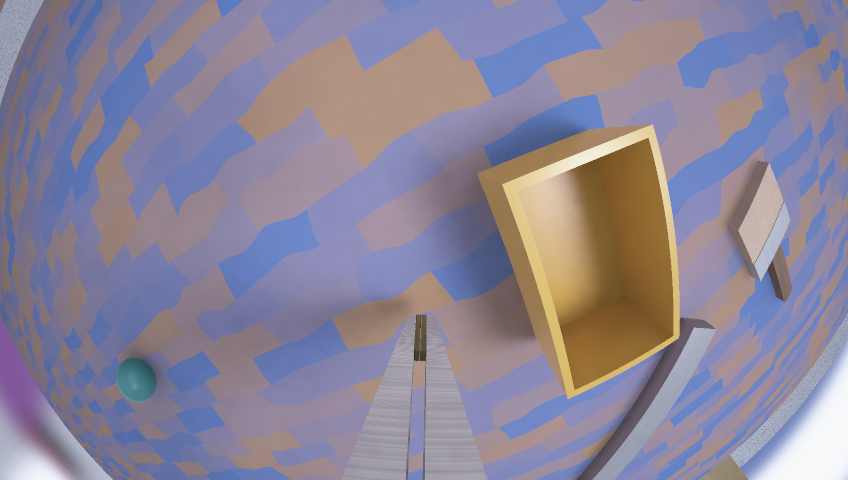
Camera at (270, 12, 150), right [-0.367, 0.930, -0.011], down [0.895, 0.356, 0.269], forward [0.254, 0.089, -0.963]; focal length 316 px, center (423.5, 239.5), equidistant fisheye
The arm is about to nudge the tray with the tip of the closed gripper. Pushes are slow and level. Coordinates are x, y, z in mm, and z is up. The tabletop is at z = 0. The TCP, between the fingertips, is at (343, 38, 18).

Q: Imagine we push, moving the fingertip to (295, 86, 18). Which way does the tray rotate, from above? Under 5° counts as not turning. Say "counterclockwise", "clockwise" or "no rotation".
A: no rotation

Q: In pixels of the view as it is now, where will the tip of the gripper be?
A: (552, 265)

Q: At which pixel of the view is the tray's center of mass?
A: (584, 254)

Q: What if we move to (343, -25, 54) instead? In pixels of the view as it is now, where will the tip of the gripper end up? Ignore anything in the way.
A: (265, 307)
